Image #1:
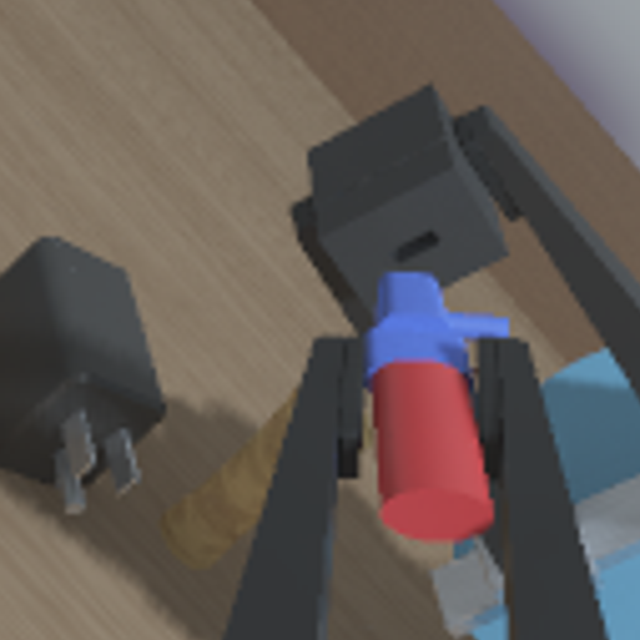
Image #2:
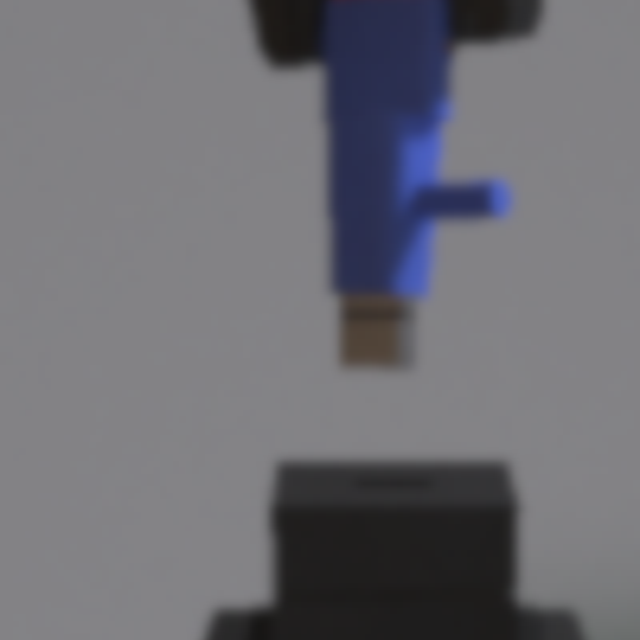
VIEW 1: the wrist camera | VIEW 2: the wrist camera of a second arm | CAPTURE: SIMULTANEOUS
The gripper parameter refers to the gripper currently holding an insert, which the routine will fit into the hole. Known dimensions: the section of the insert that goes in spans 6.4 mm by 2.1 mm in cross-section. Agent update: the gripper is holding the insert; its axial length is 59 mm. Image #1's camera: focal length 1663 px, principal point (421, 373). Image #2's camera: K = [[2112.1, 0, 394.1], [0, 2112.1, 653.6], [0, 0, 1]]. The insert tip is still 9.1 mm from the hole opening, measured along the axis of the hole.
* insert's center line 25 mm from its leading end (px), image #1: (416, 362)
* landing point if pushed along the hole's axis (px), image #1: (396, 239)
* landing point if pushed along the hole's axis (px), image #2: (376, 475)
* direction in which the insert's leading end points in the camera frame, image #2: [-0.04, 0.99, 0.11]
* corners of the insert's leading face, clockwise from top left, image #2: (337, 367), (399, 369), (414, 370), (352, 369)
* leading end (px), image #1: (404, 278)
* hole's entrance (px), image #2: (393, 482)
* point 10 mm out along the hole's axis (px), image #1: (424, 290)

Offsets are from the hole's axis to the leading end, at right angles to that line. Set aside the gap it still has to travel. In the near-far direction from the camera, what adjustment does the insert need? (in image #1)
Move it farther from the camera.

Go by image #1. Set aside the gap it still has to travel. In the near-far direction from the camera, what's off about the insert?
It's too near the camera.

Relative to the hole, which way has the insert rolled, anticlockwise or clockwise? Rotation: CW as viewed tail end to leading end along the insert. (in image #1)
clockwise
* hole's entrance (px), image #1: (414, 247)
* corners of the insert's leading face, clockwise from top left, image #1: (380, 268), (430, 273), (428, 288), (378, 284)

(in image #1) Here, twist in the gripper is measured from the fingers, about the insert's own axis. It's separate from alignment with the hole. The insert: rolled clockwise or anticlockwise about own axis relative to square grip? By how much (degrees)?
Can't tell exactly from this view: probably between 21 degrees clockwise and 8 degrees anticlockwise. A closer look or another angle would help.
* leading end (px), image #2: (375, 369)

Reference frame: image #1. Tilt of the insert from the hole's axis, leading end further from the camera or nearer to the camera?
further

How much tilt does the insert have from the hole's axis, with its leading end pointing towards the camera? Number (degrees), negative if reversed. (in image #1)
-12
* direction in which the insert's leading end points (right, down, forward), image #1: [-0.06, -0.43, 0.90]
